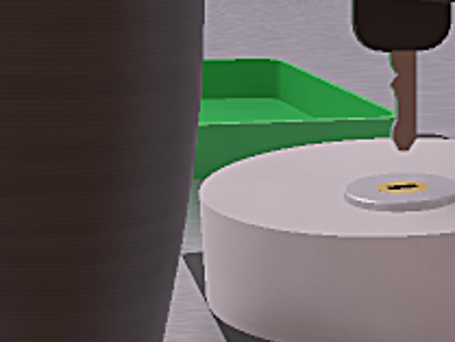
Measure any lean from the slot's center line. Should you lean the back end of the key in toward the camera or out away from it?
toward
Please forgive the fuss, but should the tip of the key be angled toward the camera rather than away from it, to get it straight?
No
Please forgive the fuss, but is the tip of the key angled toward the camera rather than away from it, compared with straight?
Yes
